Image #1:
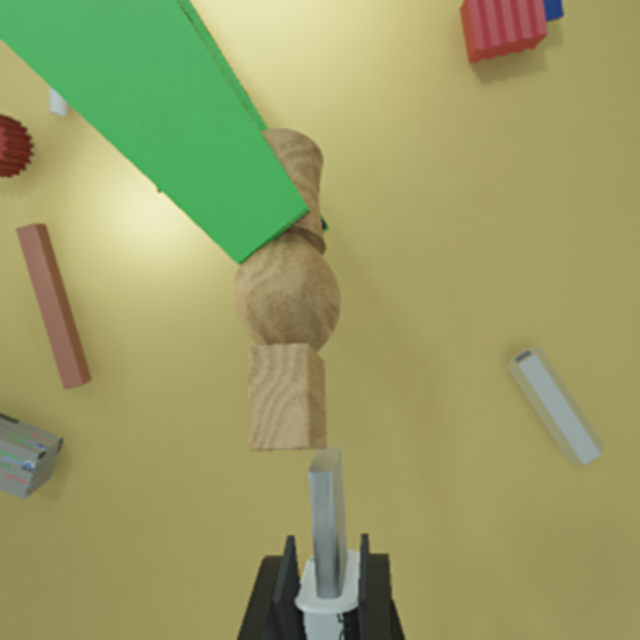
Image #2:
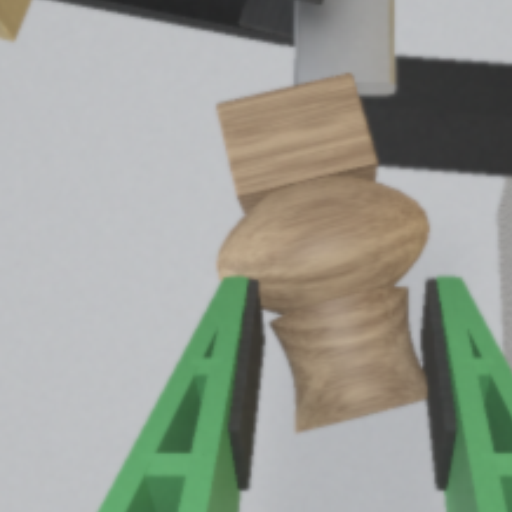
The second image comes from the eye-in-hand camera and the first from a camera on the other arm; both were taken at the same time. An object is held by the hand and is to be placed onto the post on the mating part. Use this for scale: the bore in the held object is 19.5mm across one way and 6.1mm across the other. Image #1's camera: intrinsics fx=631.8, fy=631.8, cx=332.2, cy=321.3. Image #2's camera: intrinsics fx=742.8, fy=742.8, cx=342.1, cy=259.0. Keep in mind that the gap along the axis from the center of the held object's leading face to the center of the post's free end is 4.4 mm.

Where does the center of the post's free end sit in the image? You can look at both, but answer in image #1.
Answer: (325, 458)
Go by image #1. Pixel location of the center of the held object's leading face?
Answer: (291, 449)
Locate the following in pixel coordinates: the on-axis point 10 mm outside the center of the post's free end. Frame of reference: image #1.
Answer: (322, 405)
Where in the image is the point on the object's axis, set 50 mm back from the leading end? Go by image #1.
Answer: (287, 179)
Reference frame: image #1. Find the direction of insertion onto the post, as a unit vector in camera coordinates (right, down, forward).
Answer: [0.06, 1.00, 0.05]
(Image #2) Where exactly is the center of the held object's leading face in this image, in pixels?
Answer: (286, 100)
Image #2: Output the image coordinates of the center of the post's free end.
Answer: (344, 88)
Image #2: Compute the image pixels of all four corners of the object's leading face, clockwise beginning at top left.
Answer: (214, 102), (352, 70), (351, 97), (223, 127)
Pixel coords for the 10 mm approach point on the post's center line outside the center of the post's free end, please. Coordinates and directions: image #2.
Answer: (344, 141)
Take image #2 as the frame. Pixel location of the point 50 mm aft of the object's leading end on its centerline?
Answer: (359, 387)
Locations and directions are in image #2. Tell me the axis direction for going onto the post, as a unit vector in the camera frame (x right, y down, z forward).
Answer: [0.00, -0.97, 0.24]
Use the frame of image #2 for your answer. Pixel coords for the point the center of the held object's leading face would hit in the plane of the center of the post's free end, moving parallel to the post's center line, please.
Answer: (286, 76)
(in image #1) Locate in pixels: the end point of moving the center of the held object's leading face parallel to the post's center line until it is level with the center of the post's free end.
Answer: (293, 475)
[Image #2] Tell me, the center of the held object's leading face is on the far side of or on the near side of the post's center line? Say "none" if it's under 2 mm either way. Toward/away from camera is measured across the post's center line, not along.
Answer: near side
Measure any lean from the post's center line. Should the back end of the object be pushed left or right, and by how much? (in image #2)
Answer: Left, 14°
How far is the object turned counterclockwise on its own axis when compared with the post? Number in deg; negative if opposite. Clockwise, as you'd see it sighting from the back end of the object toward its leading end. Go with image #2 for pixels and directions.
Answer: 0
